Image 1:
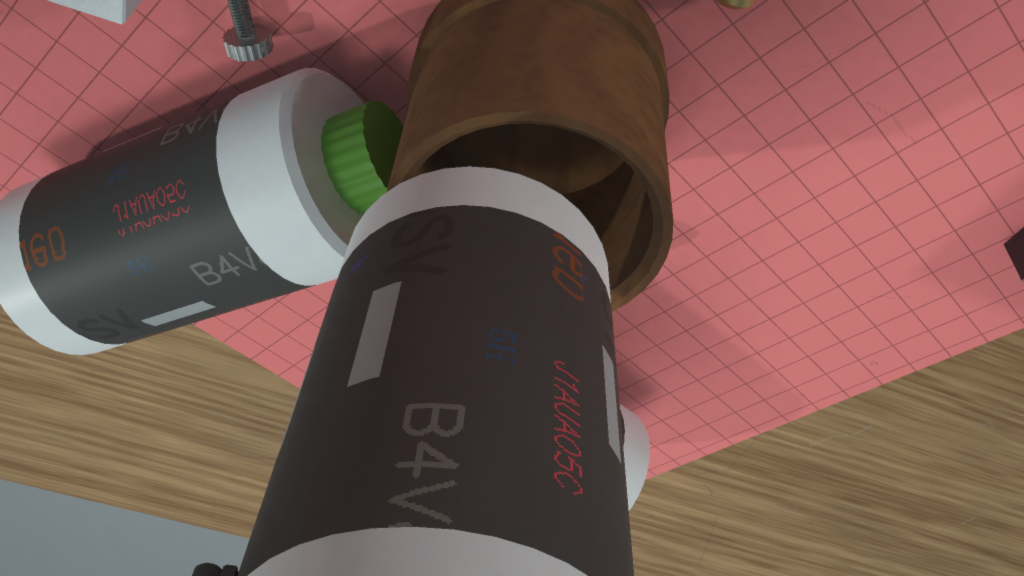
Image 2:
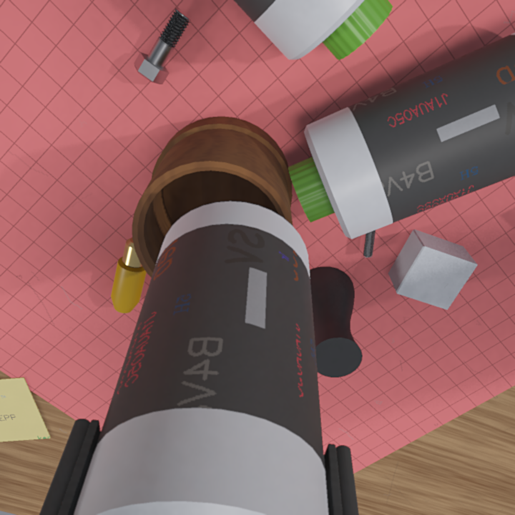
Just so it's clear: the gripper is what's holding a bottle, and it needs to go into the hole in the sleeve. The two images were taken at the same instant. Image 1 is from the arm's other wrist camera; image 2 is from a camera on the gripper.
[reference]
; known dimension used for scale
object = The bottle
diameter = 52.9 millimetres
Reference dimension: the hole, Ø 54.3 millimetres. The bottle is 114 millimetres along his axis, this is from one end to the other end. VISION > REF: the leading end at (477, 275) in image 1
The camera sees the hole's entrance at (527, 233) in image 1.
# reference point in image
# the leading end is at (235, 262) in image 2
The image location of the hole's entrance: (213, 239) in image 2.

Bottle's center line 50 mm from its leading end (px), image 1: (455, 466)
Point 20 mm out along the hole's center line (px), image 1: (521, 300)
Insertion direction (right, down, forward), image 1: [0.06, -0.71, 0.70]
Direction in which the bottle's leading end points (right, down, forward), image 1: [0.04, -0.60, 0.80]
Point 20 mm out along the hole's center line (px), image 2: (208, 265)
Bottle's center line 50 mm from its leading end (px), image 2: (222, 371)
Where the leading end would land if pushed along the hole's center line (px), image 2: (236, 243)
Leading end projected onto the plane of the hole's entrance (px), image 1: (484, 226)
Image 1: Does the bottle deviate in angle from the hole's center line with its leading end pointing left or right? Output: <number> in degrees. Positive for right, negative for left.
-1
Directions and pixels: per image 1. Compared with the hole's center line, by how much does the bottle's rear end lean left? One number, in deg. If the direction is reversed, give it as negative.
-1
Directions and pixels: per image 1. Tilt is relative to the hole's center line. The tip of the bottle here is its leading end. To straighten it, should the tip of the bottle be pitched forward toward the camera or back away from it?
The tip should be pitched forward toward the camera.
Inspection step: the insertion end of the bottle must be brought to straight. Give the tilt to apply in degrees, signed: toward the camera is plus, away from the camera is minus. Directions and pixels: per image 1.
8°
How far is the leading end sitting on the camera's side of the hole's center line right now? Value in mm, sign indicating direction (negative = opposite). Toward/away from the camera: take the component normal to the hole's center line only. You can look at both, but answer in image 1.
0.6
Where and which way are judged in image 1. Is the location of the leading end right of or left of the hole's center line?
Left
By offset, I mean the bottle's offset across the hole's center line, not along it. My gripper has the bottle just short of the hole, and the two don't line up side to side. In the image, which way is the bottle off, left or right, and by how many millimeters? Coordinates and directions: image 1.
Left, 9.3 mm
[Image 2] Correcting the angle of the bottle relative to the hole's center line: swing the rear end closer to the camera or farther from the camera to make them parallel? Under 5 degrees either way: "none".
Closer
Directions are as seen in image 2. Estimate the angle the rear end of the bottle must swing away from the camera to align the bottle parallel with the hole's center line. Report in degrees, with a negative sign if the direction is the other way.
-8
